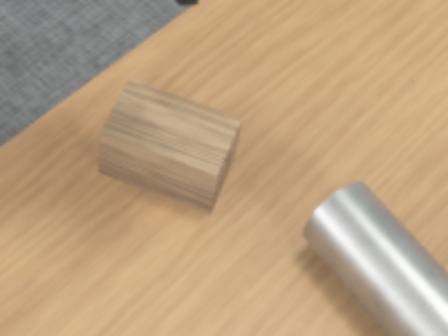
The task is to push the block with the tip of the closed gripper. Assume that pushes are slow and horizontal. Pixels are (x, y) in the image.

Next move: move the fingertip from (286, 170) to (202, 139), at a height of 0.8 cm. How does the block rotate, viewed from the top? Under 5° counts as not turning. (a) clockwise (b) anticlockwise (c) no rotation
b
